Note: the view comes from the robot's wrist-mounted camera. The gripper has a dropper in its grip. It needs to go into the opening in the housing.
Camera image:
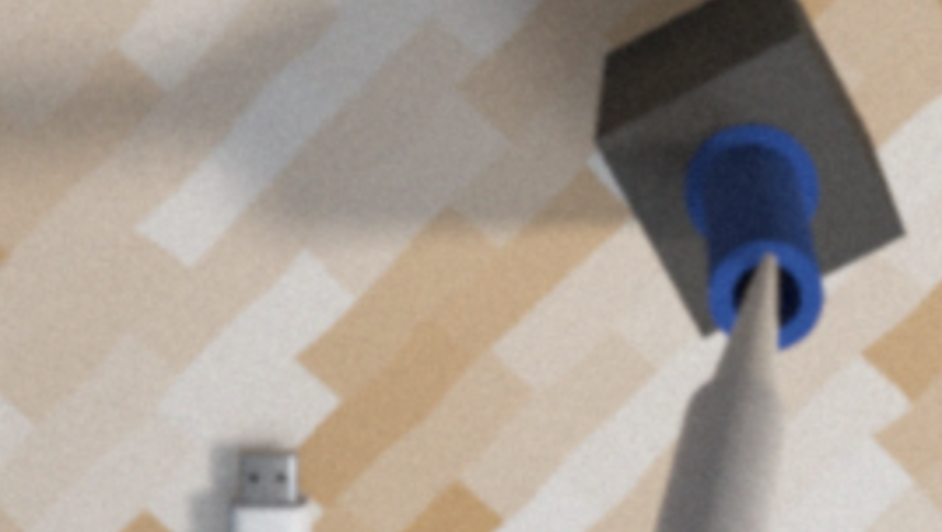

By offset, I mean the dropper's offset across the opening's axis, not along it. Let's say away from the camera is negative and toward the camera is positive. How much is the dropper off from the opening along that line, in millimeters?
+3.9 mm
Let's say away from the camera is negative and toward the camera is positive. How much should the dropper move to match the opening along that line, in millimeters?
-3.9 mm
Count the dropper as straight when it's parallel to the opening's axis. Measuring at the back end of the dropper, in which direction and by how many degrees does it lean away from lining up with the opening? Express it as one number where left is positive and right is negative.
+6°
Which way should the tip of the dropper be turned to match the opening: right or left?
Left
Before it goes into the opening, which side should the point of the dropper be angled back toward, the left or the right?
It should be angled back toward the left.
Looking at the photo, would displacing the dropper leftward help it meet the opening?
Yes
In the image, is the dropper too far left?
No
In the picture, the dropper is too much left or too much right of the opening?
Too much right
